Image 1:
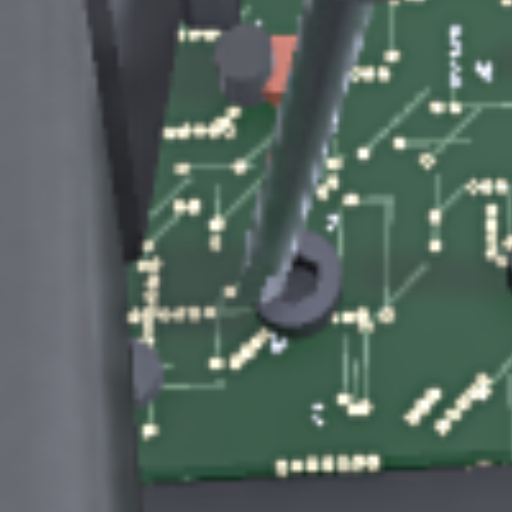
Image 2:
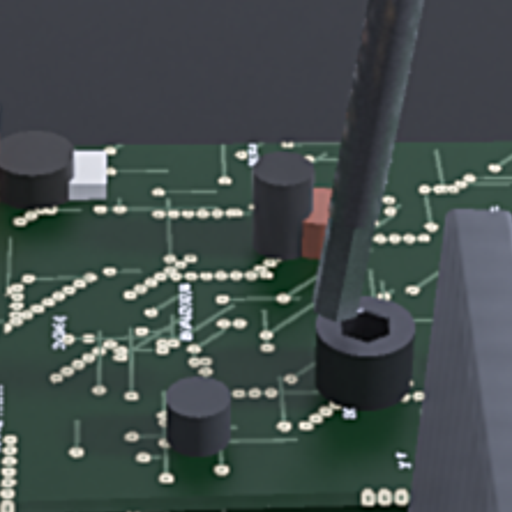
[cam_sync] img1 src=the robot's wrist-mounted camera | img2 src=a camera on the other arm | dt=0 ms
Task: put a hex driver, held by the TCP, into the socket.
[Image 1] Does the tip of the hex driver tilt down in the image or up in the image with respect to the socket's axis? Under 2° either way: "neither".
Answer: neither
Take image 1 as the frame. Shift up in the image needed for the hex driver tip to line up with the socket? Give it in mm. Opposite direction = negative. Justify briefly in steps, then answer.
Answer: Tip at (261,281), socket at (295,277)
Gap along the axis ≈ 2.4 mm
Pushed straight in, it lands at (263,288)
Its miss has a component of 11.9 px down in the image
Scale that way ≈ 11.14 px/mm
Offset = 11.9 / 11.14 = 1.1 mm
=> +1.1
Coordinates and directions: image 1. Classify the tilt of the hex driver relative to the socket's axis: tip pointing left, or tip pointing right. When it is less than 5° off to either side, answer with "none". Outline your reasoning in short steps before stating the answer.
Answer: Tip at (261,281)
50 mm back along its center line: (312,98)
If it were straight, that would be at (216,103)
The difference has a component of 94.1 px right
At about 14.37 px/mm, that's 94.1 / 14.37 = 6.5 mm
Its tail end leans asin(6.5 / 50) = 7° that way, so its tip points left
=> left
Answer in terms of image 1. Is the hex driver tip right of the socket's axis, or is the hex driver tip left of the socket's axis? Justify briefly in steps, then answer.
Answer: Tip at (261,281), socket at (295,277)
Gap along the axis ≈ 2.4 mm
Pushed straight in, it lands at (263,288)
Its miss has a component of 30.4 px left
Scale that way ≈ 10.86 px/mm
Offset = 30.4 / 10.86 = 2.8 mm
=> left
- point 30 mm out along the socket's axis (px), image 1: (277,183)
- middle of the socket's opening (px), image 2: (365,325)
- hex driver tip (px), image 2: (334,309)
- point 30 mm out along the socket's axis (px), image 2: (379,25)
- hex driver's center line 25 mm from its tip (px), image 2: (384,60)
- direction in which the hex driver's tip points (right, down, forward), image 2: [-0.20, 0.79, 0.59]
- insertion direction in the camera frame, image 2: [-0.07, 0.79, 0.61]
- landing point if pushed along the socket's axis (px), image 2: (333,332)
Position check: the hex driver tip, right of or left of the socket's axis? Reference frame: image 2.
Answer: left
